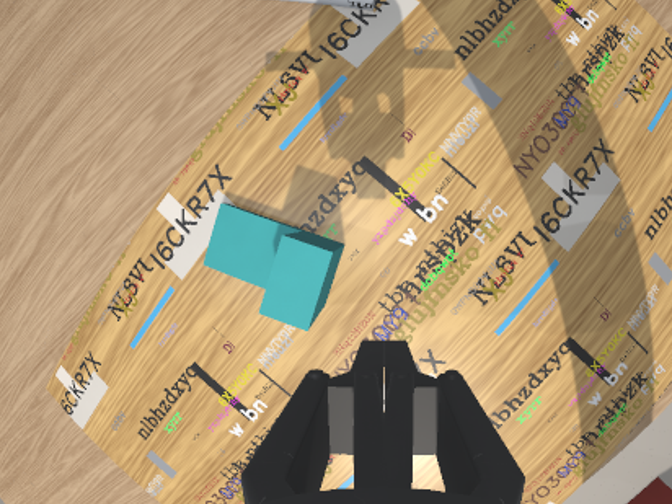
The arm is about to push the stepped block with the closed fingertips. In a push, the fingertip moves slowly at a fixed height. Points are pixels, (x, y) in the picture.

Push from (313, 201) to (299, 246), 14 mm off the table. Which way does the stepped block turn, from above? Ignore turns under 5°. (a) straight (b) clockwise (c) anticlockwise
a

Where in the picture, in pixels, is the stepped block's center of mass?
(289, 266)
